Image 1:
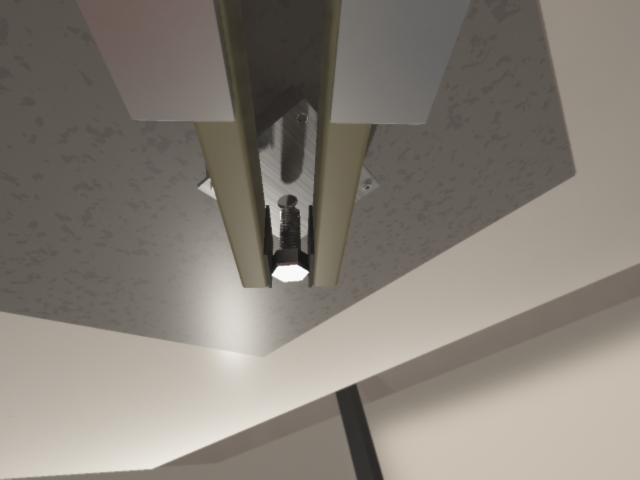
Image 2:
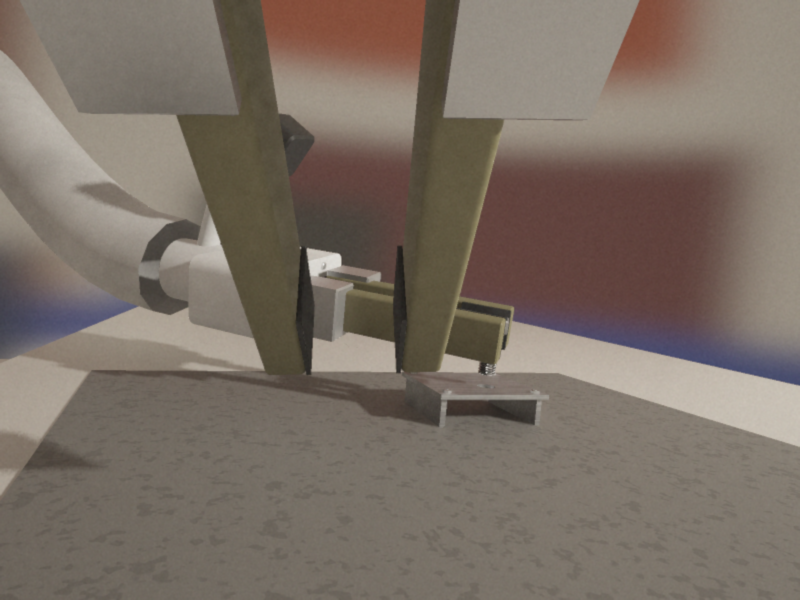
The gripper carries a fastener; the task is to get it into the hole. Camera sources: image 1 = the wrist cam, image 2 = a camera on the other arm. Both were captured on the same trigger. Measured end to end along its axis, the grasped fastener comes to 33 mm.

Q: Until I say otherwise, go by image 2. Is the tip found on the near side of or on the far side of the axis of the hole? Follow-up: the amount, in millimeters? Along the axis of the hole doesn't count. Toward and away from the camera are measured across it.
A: Far side, 0.1 mm

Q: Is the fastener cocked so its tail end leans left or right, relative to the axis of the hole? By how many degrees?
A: Right, 3 deg

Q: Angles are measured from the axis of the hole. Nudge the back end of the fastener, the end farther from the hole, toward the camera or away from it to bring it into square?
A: Away from it

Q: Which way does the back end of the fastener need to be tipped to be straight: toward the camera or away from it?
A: The back end needs to be tipped away from the camera.
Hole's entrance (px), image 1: [287, 202]
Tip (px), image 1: [290, 211]
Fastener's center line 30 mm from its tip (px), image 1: [290, 266]
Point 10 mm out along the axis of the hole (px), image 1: [291, 216]
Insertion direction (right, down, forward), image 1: [-0.23, -0.77, 0.60]
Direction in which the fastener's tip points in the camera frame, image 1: [-0.05, -0.83, 0.55]
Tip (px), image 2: [486, 373]
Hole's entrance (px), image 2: [486, 386]
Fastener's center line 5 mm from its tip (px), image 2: [487, 364]
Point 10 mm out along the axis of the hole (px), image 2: [488, 368]
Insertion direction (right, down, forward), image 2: [-0.08, 1.00, 0.05]
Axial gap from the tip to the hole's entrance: 7.5 mm
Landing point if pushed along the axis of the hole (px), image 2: [485, 386]
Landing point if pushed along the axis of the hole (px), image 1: [287, 201]

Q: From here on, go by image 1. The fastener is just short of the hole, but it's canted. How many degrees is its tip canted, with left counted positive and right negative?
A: -11°

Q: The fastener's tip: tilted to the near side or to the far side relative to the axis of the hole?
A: Near side

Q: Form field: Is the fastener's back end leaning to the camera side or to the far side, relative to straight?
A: The back end leans 4° to the far side.
